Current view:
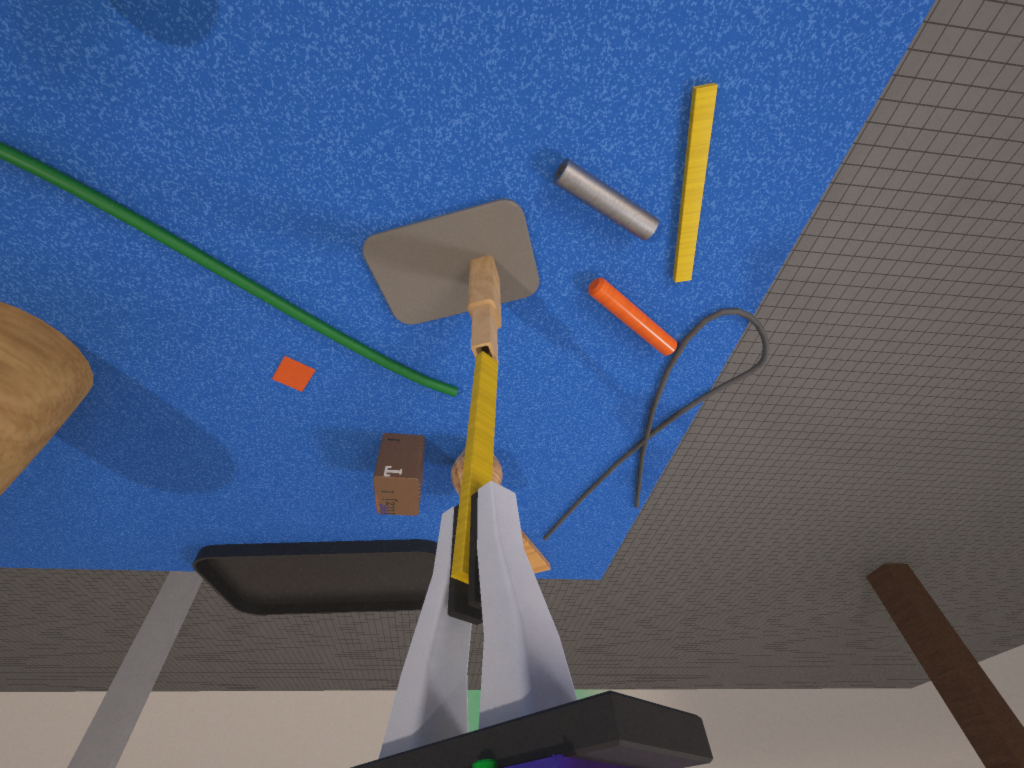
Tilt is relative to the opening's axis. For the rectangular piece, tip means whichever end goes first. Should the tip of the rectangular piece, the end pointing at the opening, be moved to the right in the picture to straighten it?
No
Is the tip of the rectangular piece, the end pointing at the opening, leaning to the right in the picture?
Yes
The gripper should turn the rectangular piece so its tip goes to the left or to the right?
So the tip goes to the left.
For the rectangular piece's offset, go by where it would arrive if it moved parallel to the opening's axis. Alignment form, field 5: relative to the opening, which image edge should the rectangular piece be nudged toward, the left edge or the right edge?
Left edge
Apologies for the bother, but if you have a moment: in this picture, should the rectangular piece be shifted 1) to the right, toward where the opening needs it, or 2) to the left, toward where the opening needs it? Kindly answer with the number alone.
2
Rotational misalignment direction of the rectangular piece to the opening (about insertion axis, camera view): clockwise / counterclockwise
counterclockwise
